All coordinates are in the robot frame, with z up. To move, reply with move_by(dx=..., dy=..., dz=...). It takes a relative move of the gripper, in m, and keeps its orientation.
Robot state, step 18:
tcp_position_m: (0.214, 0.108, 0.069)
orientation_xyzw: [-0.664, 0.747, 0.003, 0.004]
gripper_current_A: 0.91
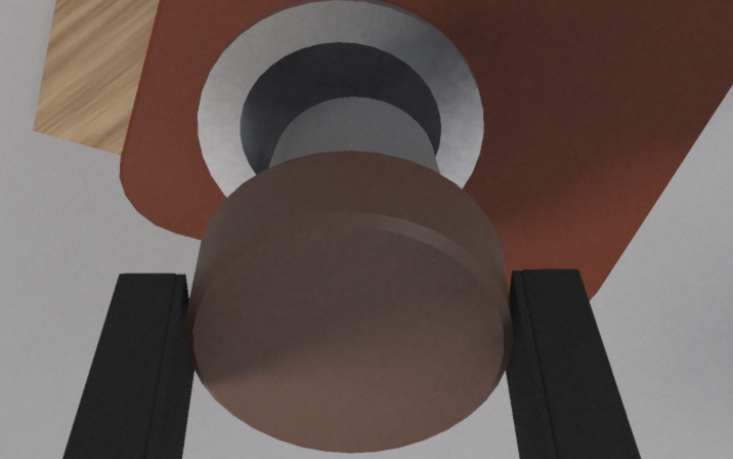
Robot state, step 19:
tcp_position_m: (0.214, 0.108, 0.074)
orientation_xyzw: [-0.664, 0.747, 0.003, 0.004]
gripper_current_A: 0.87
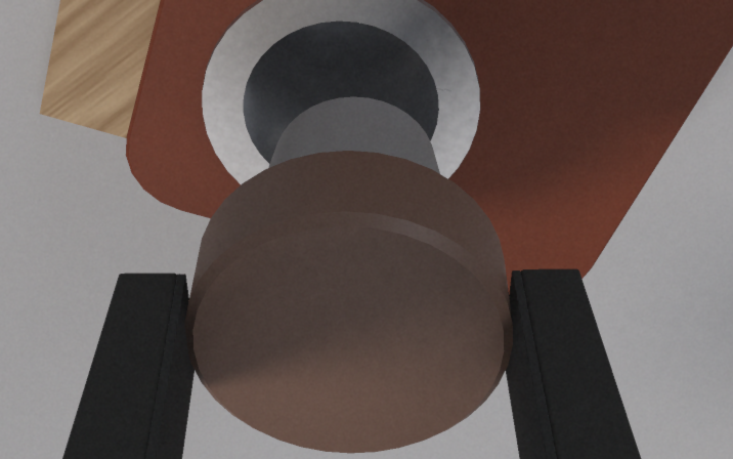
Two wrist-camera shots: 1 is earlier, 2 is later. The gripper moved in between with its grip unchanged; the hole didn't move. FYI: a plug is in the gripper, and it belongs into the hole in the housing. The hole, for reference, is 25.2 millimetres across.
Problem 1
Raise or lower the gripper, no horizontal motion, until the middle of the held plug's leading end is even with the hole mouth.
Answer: move_by(dx=0.000, dy=0.000, dz=-0.006)

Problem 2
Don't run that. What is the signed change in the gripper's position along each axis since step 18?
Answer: (0.000, 0.000, 0.005)
